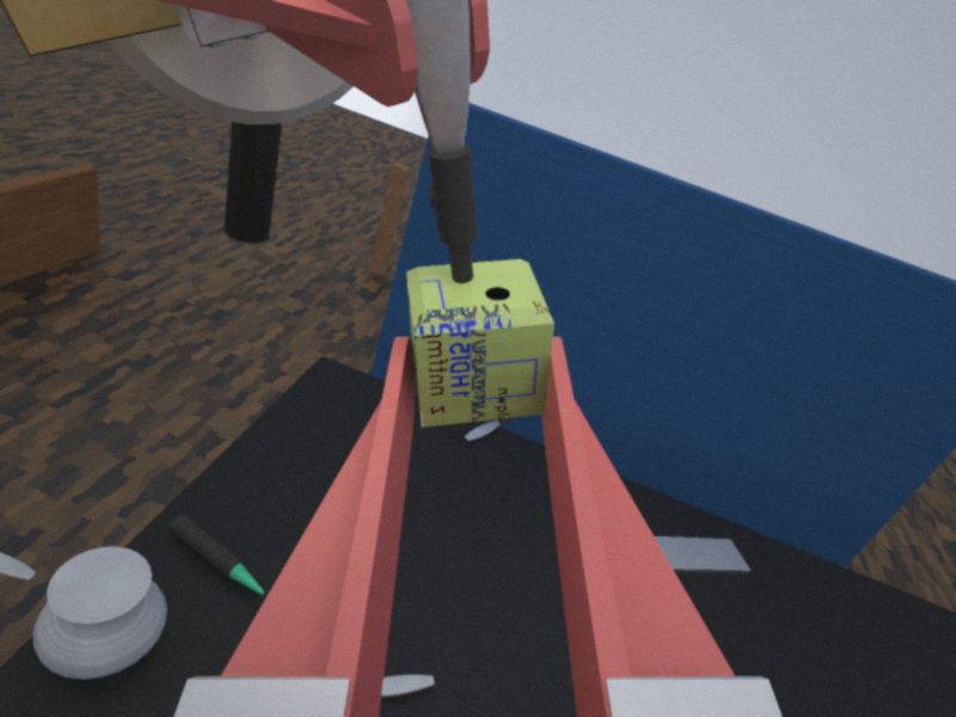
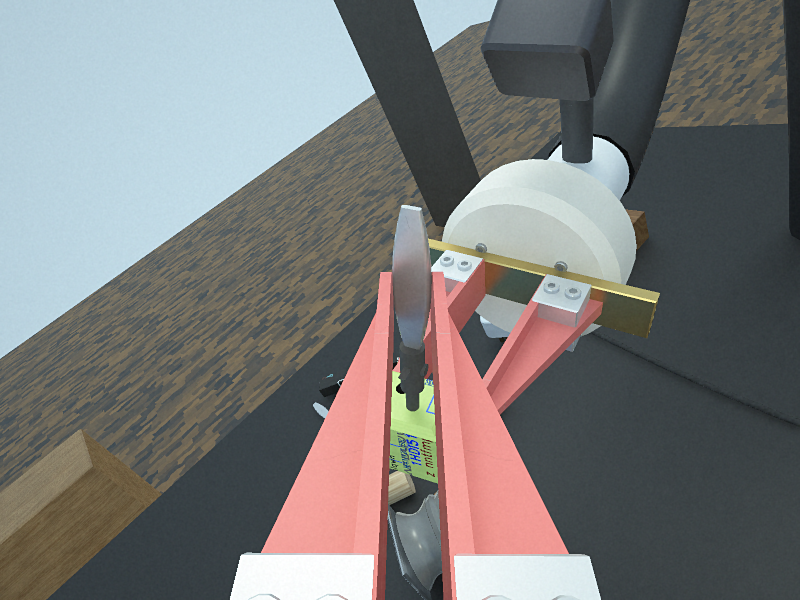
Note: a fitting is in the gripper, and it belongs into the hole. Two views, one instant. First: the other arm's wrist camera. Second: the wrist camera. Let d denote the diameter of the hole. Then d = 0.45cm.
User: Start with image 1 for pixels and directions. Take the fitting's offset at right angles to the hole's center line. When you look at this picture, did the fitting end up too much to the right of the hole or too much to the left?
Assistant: left
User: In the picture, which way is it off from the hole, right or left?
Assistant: left
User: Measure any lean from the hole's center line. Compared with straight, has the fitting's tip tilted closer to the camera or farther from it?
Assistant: Farther from the camera.
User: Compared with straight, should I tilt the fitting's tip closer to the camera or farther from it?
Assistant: Closer to the camera.
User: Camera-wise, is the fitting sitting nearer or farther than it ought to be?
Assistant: farther
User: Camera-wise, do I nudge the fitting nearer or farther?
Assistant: nearer
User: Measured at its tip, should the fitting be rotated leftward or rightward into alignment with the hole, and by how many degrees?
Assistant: Leftward, 4°
